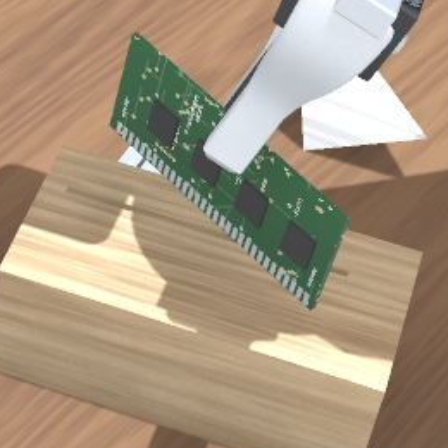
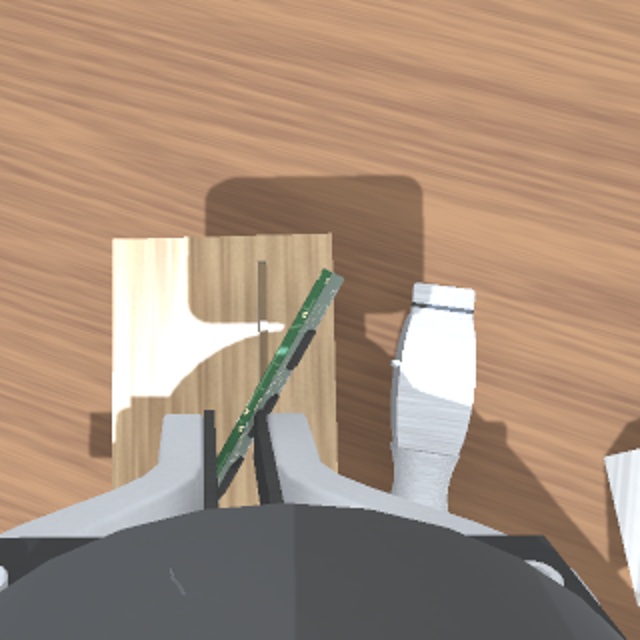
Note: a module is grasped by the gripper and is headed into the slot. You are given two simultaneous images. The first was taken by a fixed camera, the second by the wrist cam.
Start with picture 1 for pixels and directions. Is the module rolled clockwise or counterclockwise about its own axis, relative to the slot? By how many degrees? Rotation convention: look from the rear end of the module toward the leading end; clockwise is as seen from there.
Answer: Clockwise, 30 deg
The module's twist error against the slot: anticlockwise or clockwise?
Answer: The twist error is clockwise.
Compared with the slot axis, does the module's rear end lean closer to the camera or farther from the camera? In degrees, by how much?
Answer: Closer, 8 deg
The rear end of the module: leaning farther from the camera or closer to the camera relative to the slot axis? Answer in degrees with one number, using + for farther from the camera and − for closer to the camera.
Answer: -8
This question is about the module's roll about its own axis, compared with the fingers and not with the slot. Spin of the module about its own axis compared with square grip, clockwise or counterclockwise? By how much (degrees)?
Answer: Clockwise, 30 deg
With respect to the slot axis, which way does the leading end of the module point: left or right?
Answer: Left
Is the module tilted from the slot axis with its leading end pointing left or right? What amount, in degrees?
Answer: Left, 3 deg
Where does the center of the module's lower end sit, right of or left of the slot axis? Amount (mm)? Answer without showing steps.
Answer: 0 mm
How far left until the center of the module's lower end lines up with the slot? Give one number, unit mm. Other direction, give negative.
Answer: 0
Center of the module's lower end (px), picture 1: (208,213)
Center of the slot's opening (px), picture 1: (204,230)
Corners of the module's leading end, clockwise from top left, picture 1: (112,129), (117,126), (311,304), (306,307)
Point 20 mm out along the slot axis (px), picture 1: (221,162)
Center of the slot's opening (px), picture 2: (264,413)
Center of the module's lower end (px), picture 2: (263,415)
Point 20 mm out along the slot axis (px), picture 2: (259,424)
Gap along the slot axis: 5 mm
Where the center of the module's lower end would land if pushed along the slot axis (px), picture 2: (264,413)
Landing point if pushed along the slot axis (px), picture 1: (204,230)
